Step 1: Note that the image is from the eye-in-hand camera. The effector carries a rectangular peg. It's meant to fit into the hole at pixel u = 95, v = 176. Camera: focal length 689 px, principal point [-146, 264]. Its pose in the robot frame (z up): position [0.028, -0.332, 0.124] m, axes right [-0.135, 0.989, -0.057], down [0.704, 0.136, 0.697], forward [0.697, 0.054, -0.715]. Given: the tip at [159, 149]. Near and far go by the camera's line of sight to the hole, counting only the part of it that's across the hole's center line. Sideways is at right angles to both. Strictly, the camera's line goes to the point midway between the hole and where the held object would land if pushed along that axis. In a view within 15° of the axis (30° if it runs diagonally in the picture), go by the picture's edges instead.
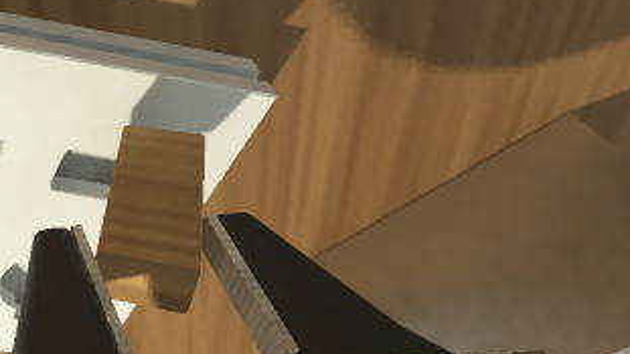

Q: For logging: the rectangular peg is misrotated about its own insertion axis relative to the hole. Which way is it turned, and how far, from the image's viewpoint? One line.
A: counterclockwise 14 degrees
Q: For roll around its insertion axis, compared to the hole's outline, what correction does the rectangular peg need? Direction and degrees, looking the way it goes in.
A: Clockwise 14°
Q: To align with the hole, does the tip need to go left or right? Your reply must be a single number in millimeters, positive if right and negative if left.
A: -11.7
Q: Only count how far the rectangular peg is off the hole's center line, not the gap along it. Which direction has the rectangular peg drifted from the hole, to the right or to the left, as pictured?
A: It has drifted to the right.
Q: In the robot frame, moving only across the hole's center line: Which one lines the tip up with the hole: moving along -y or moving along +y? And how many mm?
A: -y, 5.9 mm
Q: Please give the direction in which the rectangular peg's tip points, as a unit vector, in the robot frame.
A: [0.01, 0.32, -0.95]
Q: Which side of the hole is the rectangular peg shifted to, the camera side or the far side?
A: The camera side, 5.4 mm.
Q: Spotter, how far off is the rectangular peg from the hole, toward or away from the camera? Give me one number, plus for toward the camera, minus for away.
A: +5.4 mm
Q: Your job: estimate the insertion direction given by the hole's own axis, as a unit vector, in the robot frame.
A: [0.00, 0.00, -1.00]
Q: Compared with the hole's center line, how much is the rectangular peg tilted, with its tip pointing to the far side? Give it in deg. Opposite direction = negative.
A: +12
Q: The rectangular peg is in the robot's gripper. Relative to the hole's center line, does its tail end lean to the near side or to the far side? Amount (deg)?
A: near side, 12°
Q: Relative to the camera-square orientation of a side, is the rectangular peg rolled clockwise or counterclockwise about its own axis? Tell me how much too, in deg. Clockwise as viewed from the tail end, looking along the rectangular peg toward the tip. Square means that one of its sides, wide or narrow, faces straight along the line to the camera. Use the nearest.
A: clockwise, 6°
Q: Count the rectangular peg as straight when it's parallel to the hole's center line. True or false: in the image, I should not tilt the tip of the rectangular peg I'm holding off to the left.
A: False
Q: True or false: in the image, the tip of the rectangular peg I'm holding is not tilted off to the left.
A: True
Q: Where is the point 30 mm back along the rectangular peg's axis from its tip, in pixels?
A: [146, 250]
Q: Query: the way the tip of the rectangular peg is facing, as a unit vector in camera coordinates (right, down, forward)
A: [0.37, -0.61, 0.70]
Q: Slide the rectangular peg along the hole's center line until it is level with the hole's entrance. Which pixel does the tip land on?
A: [150, 131]
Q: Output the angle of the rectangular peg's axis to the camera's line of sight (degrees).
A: 29°
